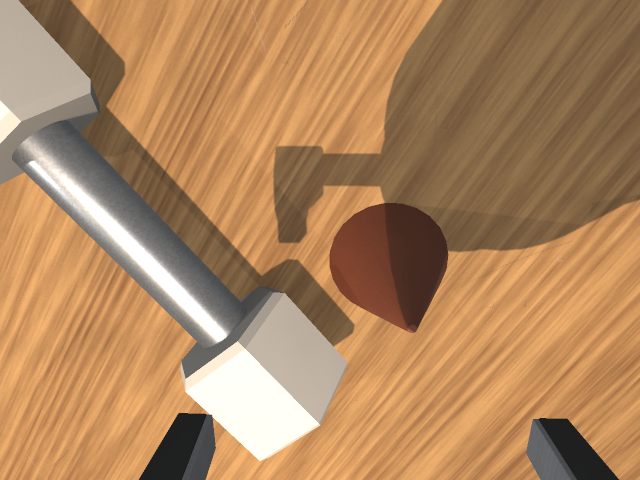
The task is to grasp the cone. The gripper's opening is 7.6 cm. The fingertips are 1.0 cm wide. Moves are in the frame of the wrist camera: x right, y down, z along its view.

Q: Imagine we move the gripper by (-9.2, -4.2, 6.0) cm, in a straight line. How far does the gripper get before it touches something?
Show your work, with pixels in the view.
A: Path of the gripper's tip: (370, 433) to (113, 253)
Height above the table: 10.2 cm to 3.4 cm
Nothing is in the way.
Answer: All the way
